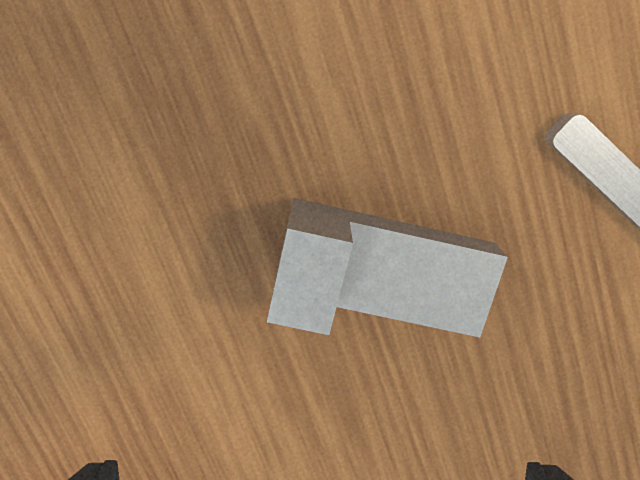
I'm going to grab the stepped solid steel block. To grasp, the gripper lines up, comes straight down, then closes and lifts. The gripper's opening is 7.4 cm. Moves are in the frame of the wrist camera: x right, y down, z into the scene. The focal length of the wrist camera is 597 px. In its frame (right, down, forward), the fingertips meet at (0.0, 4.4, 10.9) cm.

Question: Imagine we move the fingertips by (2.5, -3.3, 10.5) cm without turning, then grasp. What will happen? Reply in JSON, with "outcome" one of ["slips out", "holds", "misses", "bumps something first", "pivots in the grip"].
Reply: {"outcome": "bumps something first"}
